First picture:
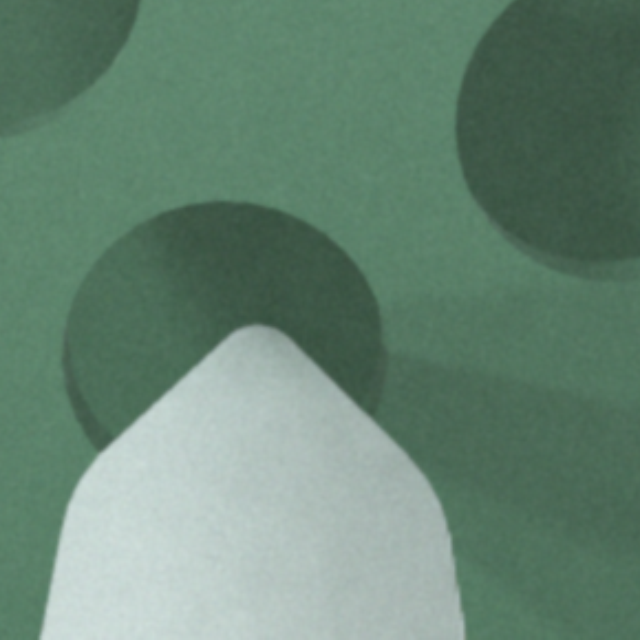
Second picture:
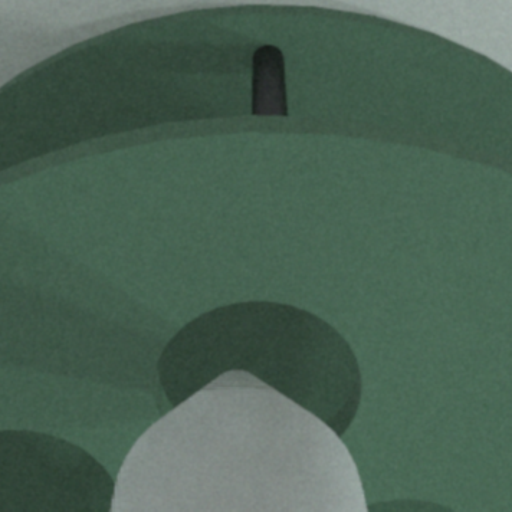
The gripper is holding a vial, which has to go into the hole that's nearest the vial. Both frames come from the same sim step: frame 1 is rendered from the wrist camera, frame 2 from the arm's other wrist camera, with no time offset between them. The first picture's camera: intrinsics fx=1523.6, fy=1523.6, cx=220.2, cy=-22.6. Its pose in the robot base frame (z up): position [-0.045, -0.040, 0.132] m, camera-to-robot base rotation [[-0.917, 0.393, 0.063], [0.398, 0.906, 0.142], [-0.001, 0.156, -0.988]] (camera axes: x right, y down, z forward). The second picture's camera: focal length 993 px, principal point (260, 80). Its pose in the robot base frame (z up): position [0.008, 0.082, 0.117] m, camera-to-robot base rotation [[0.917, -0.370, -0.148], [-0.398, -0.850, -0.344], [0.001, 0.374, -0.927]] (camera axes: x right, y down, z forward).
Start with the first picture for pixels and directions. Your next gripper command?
Swing the vial's tail end 2.1° right and 10.4° closer to the camera, pivoting on its tip. Move the vial 2.7 mm left. Then guide it straight in.

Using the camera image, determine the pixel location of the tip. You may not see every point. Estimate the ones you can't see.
(258, 360)

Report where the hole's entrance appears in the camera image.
(224, 358)

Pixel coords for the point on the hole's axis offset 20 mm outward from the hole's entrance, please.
(225, 475)

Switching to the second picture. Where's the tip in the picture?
(236, 393)

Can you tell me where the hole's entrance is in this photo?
(257, 388)

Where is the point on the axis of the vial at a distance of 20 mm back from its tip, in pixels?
(238, 489)

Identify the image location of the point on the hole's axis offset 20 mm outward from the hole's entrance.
(257, 511)

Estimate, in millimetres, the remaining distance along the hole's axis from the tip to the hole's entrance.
0.7 mm

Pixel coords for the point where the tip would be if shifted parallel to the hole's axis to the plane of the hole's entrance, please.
(236, 389)

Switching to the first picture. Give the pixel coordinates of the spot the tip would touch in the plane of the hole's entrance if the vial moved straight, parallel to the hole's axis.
(258, 356)
